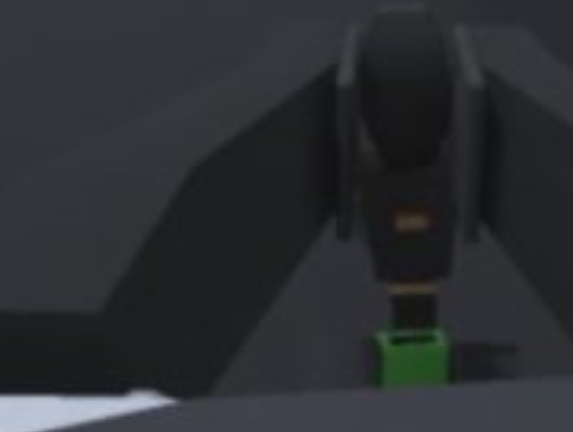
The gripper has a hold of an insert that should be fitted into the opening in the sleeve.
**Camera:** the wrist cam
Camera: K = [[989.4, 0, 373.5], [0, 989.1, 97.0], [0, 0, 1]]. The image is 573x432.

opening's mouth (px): [412, 339]
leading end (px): [414, 327]
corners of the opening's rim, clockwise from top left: [387, 336], [434, 333], [438, 342], [390, 345]
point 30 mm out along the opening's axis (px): [416, 175]
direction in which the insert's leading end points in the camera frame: [0.04, 0.96, 0.29]
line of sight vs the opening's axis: 60 degrees
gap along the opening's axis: 2 mm
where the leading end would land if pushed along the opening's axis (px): [414, 335]

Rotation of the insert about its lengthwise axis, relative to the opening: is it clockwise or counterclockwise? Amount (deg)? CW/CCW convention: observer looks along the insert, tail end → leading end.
Can't tell exactly from this view: probably between 26 degrees clockwise and 7 degrees counterclockwise. A closer look or another angle would help.

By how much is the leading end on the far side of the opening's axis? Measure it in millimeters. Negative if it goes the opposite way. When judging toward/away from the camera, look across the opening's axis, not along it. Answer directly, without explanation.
+1

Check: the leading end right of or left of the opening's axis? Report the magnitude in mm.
0 mm

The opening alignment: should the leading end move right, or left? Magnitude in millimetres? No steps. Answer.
0 mm

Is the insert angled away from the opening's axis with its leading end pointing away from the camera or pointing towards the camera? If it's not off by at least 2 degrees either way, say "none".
none

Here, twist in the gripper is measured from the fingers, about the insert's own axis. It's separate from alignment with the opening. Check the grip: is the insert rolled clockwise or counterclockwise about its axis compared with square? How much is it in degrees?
Hard to tell from this view: probably between 15 degrees clockwise and 18 degrees counterclockwise. I'd look again from closer, or from another side.

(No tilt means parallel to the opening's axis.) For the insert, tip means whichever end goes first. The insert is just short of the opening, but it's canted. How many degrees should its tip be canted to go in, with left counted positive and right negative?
+3°

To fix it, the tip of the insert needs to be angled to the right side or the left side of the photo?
It needs to be angled to the left side.
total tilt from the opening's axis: 3 degrees
